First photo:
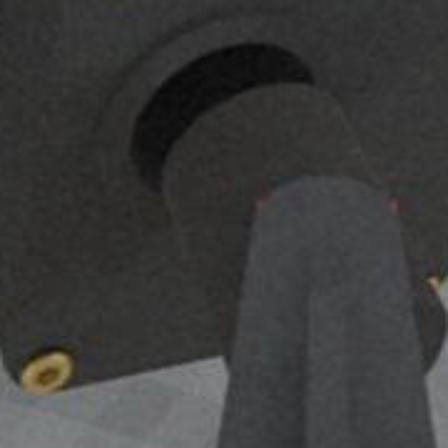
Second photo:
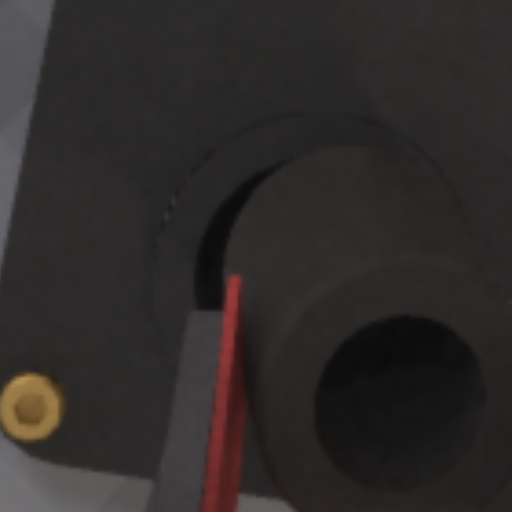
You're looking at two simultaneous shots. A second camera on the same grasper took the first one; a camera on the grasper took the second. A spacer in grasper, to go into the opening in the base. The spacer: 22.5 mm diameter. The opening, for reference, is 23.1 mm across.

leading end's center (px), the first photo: (255, 155)
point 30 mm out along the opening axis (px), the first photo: (333, 327)
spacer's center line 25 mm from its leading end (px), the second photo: (393, 385)
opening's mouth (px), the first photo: (225, 123)
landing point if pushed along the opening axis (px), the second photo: (341, 253)

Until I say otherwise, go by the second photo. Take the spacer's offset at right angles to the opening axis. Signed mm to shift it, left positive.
2.8 mm
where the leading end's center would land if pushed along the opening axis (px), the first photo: (243, 134)

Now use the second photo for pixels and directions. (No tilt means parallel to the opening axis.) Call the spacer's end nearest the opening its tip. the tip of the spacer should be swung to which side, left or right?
right

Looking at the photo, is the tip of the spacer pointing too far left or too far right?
It's pointing too far left.
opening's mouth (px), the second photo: (315, 278)

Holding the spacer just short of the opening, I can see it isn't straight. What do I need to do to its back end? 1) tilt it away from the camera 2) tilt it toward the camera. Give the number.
2

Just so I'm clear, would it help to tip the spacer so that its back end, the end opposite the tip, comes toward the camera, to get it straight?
Yes
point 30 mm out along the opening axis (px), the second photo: (332, 415)

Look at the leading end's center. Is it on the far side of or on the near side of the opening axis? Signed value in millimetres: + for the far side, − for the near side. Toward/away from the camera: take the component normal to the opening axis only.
-1.9

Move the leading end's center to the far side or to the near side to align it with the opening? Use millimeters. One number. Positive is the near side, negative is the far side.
-1.9
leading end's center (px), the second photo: (344, 267)
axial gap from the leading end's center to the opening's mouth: 3.6 mm
